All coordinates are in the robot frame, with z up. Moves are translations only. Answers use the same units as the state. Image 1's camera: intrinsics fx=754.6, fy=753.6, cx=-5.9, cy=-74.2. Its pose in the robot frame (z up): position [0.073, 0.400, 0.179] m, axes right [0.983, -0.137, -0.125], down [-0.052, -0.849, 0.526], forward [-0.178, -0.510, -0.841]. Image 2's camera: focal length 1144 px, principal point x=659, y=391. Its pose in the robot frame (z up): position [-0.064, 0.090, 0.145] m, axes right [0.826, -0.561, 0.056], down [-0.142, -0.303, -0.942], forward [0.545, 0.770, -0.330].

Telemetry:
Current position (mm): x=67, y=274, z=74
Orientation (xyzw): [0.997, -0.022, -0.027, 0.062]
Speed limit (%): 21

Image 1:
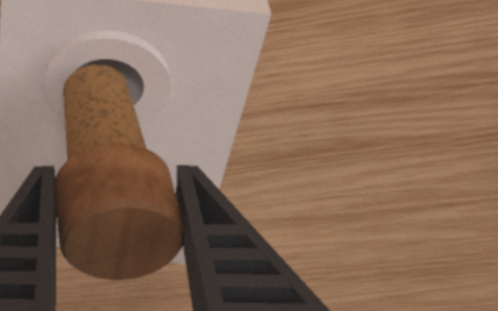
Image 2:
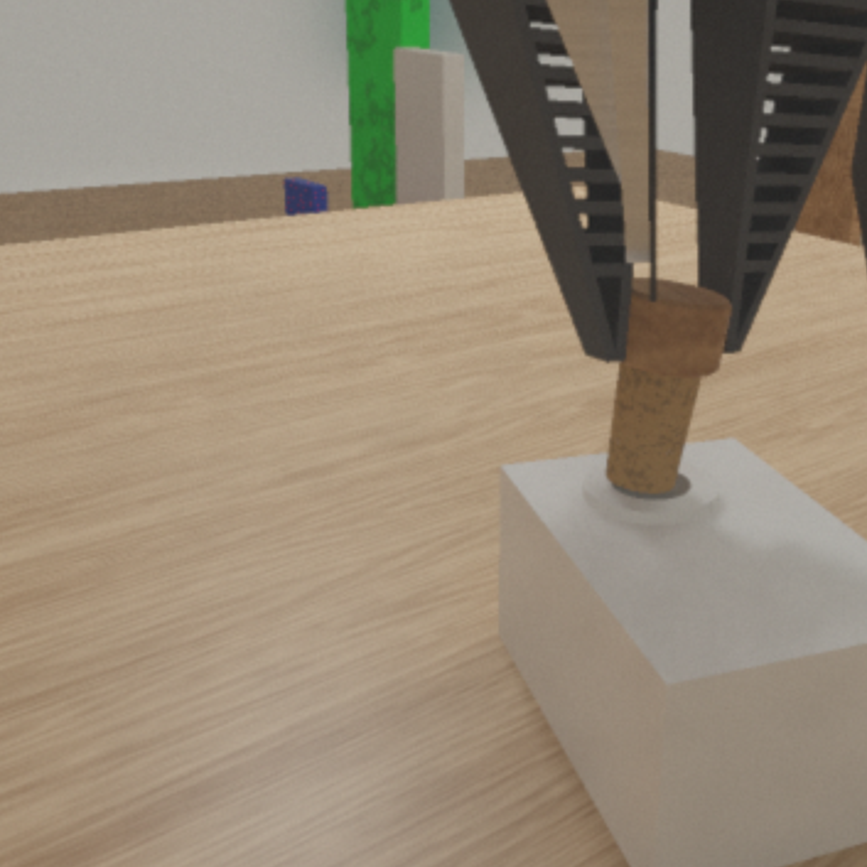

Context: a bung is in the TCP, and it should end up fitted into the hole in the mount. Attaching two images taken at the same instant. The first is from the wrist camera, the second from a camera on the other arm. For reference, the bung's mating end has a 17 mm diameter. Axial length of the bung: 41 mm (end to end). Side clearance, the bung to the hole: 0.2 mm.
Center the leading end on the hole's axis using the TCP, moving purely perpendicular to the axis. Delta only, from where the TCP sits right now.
x=3, y=0, z=0

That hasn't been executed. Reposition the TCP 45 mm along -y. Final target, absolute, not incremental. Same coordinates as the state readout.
x=67, y=229, z=74
